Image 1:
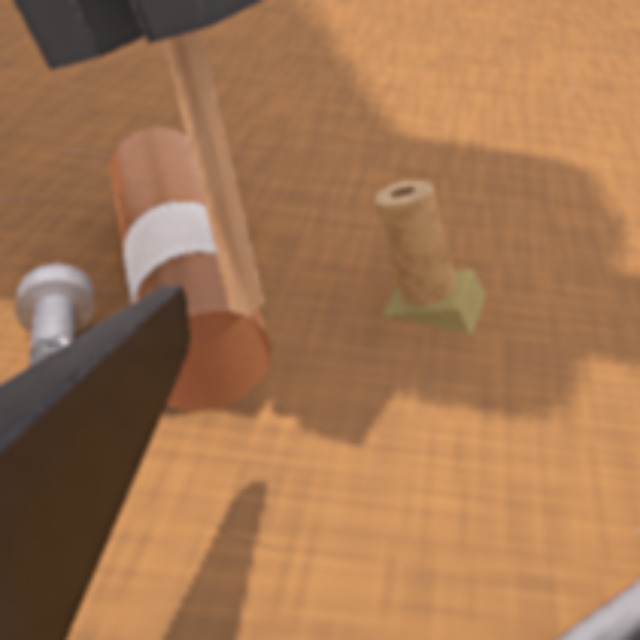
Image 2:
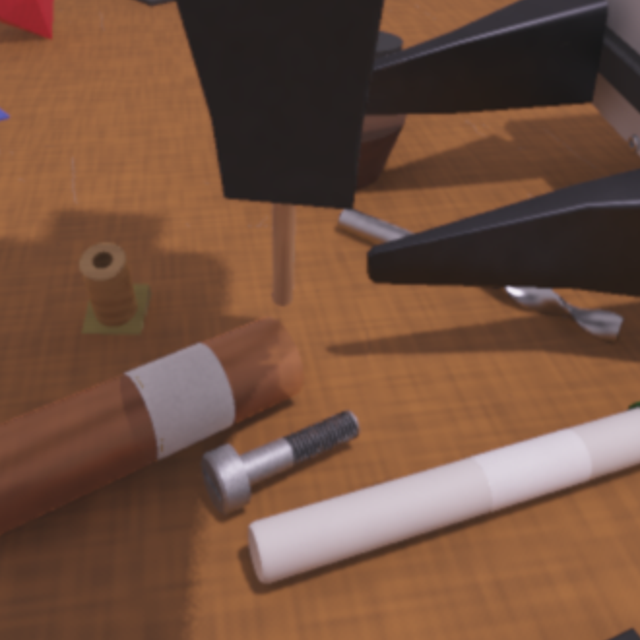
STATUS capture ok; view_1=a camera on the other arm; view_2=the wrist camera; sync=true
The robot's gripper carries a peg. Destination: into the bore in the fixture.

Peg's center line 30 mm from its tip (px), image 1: (198, 104)

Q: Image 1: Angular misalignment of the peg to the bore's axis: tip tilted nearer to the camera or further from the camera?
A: Further

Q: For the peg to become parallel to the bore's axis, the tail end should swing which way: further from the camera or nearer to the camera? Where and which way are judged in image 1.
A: Further
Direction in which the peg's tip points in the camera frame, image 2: [-0.02, 0.75, 0.66]
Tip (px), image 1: (246, 304)

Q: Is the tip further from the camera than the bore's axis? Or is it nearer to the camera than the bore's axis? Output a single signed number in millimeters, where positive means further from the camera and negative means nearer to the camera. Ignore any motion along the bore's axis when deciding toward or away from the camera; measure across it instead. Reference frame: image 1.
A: -33

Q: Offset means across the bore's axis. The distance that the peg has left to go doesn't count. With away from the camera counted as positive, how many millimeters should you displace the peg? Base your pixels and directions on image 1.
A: 33 mm
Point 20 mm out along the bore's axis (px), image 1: (375, 87)
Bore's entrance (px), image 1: (402, 191)
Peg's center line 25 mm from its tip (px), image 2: (284, 218)
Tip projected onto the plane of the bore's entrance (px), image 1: (252, 321)
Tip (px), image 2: (282, 297)
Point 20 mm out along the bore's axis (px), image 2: (87, 205)
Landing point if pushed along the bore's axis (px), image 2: (282, 304)
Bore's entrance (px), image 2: (102, 260)
